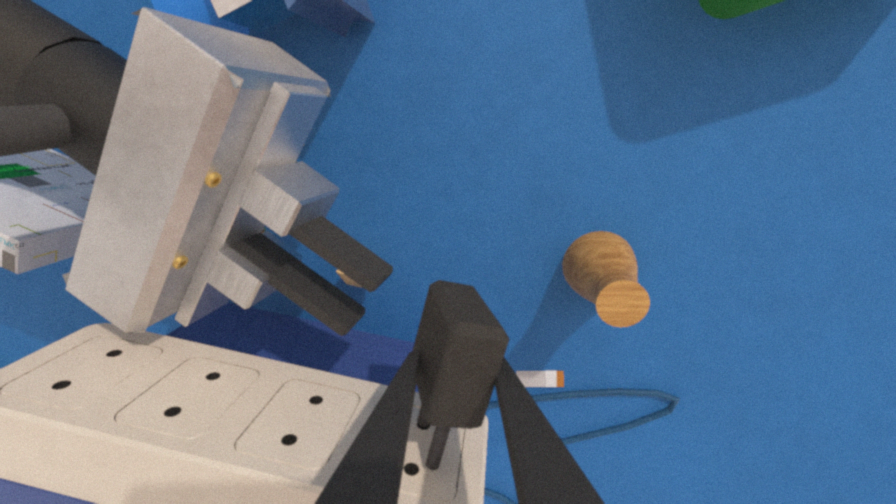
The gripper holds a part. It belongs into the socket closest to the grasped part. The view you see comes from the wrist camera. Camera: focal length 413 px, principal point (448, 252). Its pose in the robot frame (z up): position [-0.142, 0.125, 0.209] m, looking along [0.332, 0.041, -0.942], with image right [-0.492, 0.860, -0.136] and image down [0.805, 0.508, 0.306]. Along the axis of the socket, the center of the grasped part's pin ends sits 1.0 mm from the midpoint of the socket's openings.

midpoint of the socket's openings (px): (417, 445)
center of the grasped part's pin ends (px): (426, 443)
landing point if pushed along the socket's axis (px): (426, 445)
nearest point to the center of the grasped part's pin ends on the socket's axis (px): (418, 443)
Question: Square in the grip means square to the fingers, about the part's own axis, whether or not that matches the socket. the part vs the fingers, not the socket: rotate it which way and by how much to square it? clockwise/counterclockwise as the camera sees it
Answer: clockwise, 13°
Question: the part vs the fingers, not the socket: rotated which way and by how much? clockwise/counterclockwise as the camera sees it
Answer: counterclockwise, 13°
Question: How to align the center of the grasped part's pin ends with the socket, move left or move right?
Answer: left
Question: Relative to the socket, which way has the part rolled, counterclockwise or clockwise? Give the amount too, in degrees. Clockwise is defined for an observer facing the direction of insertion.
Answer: counterclockwise, 19 degrees
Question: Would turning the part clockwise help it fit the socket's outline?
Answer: Yes.
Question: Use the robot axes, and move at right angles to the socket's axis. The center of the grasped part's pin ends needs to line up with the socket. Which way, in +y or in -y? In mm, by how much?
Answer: -y, 2.5 mm
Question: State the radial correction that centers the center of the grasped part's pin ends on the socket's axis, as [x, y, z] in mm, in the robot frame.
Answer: [0.9, -2.5, 0.8]
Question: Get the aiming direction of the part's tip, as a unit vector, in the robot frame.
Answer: [0.96, 0.27, 0.10]
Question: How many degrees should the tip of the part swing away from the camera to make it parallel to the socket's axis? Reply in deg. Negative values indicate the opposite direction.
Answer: 5
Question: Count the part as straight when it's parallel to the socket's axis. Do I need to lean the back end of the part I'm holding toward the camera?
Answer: Yes.
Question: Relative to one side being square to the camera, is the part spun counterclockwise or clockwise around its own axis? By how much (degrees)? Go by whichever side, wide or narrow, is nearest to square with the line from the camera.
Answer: counterclockwise, 20 degrees
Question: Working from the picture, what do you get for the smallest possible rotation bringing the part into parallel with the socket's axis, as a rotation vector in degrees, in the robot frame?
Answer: [-2, 5, 5]
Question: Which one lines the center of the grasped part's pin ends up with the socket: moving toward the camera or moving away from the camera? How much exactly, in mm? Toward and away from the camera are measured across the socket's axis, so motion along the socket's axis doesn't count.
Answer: toward, 0.6 mm
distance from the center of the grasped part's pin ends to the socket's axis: 2.8 mm
